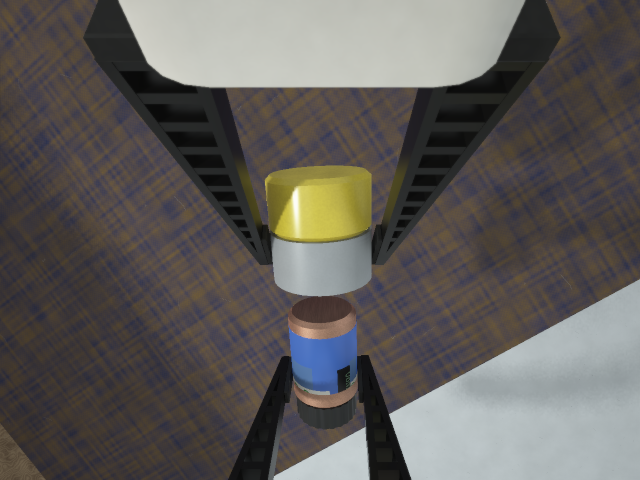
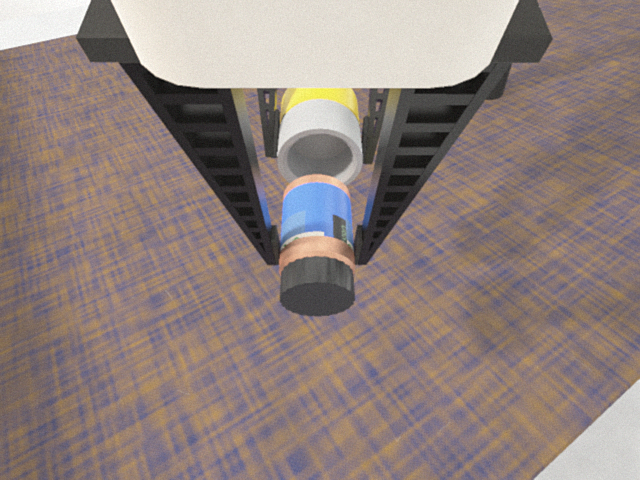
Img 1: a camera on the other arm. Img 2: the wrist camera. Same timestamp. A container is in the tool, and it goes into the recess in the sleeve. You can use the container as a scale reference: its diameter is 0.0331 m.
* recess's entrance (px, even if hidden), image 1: (323, 274)
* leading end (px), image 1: (321, 308)
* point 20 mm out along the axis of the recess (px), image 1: (325, 313)
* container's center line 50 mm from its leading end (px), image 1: (326, 394)
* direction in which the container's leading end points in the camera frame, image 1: [-0.05, -0.95, -0.32]
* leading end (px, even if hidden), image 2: (316, 195)
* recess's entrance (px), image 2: (319, 163)
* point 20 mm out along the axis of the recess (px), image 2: (320, 192)
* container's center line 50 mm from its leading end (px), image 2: (317, 282)
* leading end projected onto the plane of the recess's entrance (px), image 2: (316, 168)
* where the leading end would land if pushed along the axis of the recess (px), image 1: (319, 272)
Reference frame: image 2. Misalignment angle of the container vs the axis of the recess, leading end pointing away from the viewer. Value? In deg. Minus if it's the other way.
1
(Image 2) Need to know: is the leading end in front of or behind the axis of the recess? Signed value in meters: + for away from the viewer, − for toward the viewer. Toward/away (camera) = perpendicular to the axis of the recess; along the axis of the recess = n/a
0.0034
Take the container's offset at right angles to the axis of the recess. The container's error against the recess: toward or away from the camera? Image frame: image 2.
Away
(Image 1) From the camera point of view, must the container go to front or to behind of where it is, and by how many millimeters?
To front, 3.5 mm
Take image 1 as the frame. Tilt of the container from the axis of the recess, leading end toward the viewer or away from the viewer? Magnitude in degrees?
away, 1°
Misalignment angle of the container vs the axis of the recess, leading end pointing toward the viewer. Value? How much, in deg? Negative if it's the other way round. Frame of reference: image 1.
-1
